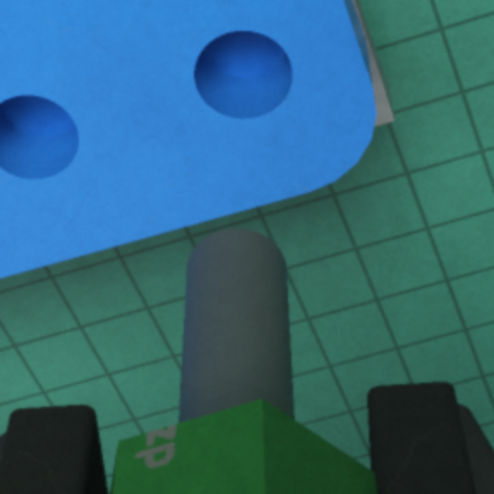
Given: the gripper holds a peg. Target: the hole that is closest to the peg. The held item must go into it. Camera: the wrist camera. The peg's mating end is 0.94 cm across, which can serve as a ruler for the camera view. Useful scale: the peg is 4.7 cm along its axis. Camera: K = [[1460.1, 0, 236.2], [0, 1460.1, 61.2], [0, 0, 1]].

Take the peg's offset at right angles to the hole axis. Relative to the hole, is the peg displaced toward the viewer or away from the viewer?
Away from the viewer

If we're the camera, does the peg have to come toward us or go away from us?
toward us

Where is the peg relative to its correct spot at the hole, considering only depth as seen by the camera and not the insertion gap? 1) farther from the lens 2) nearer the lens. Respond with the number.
1
